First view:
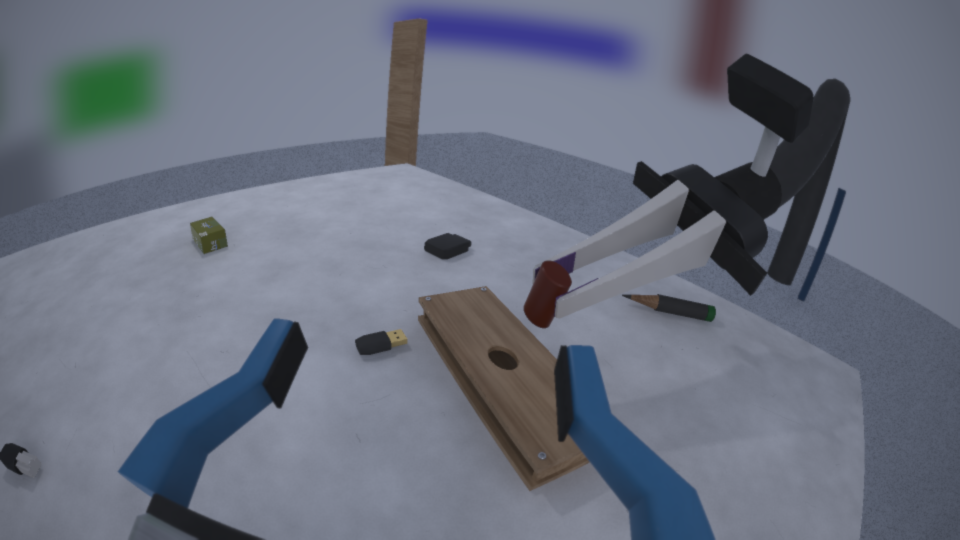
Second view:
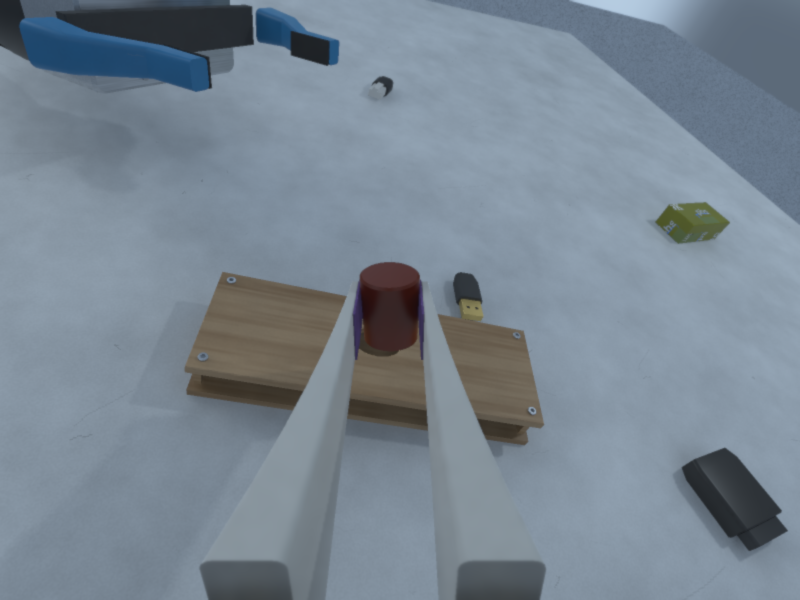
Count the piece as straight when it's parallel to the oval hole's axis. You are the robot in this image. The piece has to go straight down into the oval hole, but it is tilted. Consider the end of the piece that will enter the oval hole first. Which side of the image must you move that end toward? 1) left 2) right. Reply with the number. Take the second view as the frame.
1
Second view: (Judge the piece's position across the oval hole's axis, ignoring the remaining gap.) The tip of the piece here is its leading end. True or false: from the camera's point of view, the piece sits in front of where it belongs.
True
